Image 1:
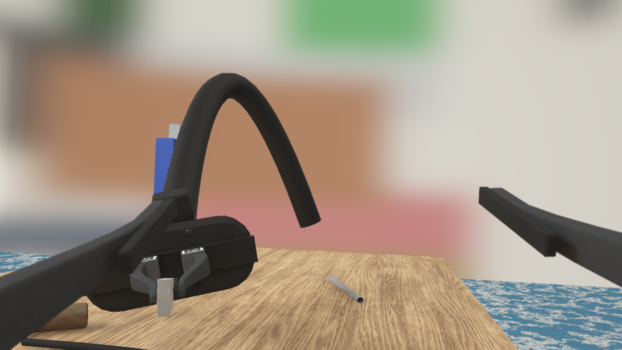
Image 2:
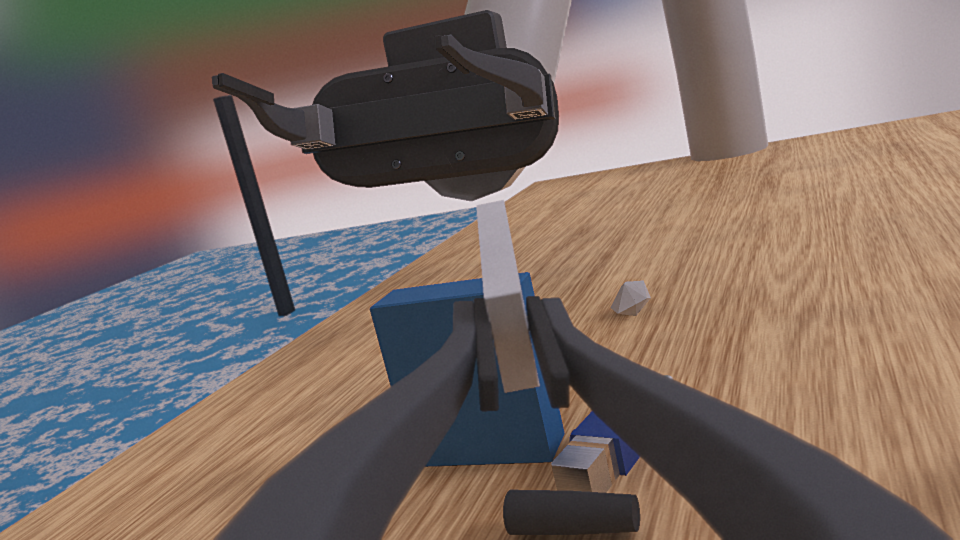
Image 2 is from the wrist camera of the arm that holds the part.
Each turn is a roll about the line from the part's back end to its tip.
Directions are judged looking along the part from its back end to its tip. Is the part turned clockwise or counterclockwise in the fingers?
Counterclockwise
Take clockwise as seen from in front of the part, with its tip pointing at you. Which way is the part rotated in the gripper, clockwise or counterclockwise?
Clockwise
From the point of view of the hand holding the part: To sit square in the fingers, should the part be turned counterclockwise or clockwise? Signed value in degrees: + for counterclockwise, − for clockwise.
-10
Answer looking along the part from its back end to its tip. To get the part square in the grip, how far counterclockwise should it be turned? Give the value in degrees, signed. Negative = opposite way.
-10
